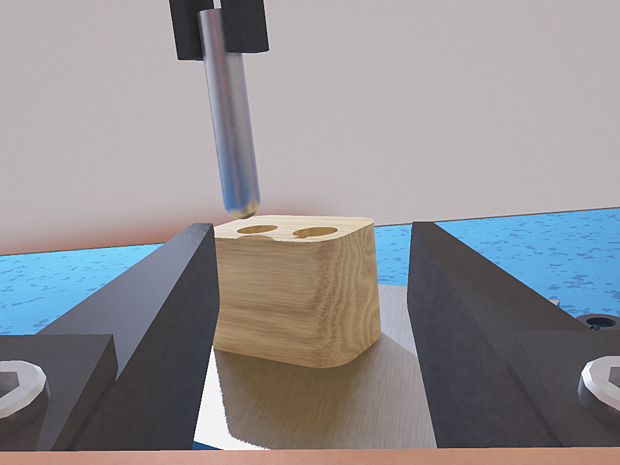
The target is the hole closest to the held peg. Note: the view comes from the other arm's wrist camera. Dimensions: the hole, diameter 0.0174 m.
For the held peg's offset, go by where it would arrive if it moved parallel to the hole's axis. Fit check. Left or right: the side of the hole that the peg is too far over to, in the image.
Left
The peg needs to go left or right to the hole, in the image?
Right
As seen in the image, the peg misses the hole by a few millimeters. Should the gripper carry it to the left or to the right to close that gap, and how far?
To the right, 4.8 mm
